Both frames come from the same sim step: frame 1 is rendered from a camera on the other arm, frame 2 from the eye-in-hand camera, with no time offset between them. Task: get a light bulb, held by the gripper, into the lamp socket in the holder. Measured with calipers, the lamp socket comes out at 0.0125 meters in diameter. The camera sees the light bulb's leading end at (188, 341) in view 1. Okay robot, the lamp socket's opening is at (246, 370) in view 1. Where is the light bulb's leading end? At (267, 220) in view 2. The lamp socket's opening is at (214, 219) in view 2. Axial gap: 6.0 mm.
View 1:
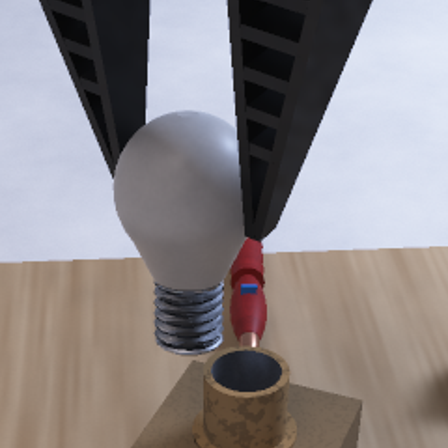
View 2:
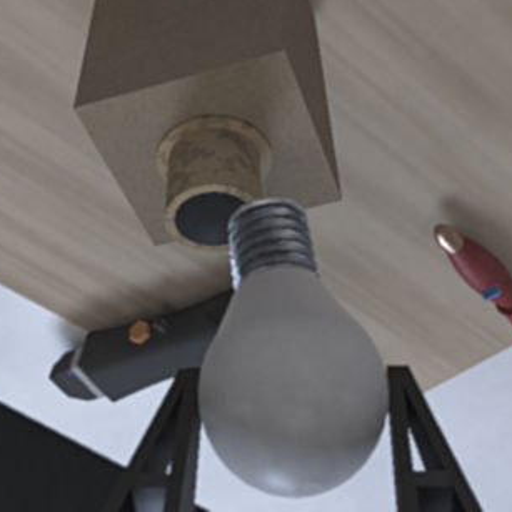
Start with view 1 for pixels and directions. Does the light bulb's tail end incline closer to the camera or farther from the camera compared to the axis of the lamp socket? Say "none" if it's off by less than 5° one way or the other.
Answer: Farther
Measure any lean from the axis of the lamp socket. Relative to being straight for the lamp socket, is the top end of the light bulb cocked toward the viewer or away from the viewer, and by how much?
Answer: Away from the viewer, 7.9°
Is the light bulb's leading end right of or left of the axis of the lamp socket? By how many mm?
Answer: Left, 10.1 mm
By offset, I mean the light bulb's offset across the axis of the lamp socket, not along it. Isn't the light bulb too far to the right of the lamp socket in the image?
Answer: No
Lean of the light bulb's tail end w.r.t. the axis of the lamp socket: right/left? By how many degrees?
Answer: Right, 0.2°
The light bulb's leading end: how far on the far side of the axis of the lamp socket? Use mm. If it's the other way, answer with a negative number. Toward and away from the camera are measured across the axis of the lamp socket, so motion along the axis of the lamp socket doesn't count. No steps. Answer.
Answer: +0.2
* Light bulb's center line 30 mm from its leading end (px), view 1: (188, 167)
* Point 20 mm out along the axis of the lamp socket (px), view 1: (249, 271)
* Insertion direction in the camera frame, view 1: [0.00, 0.73, 0.68]
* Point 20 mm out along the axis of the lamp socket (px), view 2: (213, 328)
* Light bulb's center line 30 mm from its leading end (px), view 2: (297, 420)
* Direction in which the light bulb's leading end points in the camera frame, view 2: [-0.13, -0.67, 0.73]
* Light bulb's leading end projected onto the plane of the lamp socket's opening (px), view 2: (265, 190)
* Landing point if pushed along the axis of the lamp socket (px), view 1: (189, 369)
